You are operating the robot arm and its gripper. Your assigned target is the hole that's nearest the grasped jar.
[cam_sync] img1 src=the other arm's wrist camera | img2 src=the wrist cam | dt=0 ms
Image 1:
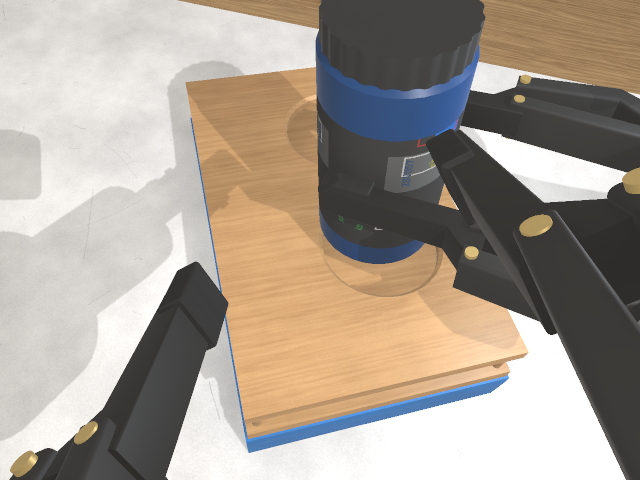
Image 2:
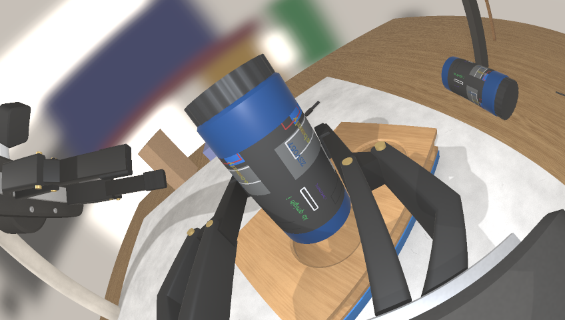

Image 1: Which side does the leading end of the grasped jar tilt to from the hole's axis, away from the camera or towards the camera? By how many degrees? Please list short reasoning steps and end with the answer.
If it were straight, the grasped jar would be seen about 38° from end-on
It's seen about 37° from end-on
Its back end leans 38 - 37 = 1° towards the camera, so its leading end points away from the camera
Answer: 1 degree away

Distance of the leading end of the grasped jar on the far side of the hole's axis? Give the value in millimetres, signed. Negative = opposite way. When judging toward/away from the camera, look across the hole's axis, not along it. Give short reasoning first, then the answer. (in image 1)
Image 1: leading end at [375, 218], hole at [381, 241]
Image 2: leading end at [317, 213], hole at [325, 230]
Let g be the gap along the axis, d the offset away from image 1's camera, and s the offset to the right in image 1
s ≈ -5.9 mm
In image 1 it looks 10.8 mm out along the axis: 0.59 g + 0.81 d + 0.01 s = 10.8
In image 2 it looks 2.2 mm across the axis (right is positive): 0.99 d - 0.13 s = 2.2
Solving: g = 16.4 mm, d = 1.4 mm
Answer: +1.4

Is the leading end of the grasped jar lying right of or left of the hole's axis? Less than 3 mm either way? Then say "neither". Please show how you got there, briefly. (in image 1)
Leading end at [375, 218], hole at [381, 241]
Gap along the axis ≈ 16.7 mm
Pushed straight in, it lands at [370, 237]
Its miss has a component of 11.1 px left
Scale that way ≈ 1.88 px/mm
Offset = 11.1 / 1.88 = 5.9 mm
Answer: Left

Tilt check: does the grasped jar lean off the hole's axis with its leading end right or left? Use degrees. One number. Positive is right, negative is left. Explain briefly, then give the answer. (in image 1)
Leading end at [375, 218]
50 mm back along its center line: [383, 149]
If it were straight, that would be at [391, 148]
The difference has a component of 7.3 px left
At about 2.32 px/mm, that's 7.3 / 2.32 = 3.1 mm
Its back end leans asin(3.1 / 50) = 4° that way, so its leading end points right
Answer: +4

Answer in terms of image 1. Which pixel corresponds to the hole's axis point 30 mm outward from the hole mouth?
[390, 207]

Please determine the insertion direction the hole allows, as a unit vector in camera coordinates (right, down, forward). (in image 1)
[-0.06, 0.57, 0.82]

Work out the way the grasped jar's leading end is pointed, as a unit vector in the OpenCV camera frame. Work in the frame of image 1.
[0.01, 0.56, 0.83]

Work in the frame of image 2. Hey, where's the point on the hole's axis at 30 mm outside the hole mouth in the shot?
[311, 209]

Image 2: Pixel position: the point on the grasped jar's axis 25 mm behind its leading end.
[302, 193]

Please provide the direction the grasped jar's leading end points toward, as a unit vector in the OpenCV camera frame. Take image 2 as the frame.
[0.52, 0.74, 0.43]

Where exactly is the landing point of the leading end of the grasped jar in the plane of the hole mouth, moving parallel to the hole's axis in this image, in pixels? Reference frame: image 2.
[324, 224]
